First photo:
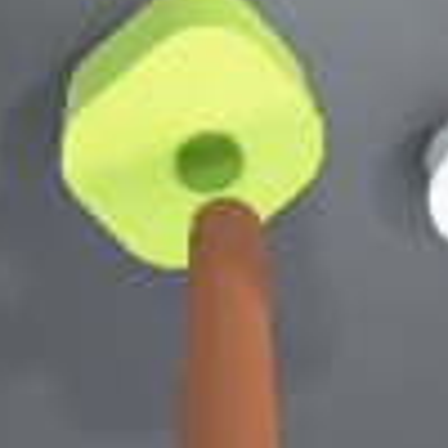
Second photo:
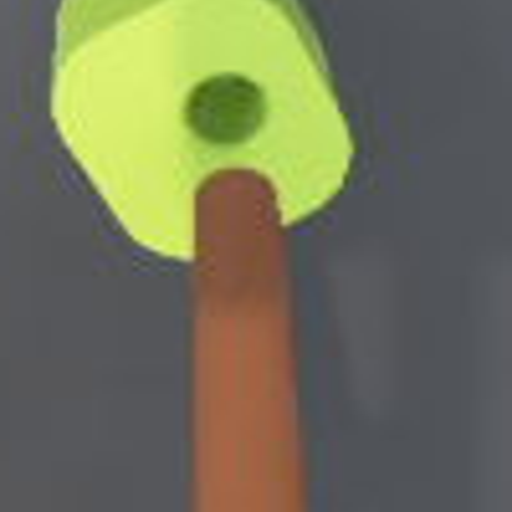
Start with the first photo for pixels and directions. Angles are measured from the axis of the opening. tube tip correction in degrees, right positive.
-3.8

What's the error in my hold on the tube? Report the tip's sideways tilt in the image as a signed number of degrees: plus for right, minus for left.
3.8°

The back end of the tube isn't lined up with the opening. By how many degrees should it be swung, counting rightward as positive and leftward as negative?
+3.8°

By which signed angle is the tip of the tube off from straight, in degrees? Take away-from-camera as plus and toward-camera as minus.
+2.5°

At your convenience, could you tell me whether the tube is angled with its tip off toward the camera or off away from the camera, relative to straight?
Away

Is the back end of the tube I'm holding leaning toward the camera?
Yes.
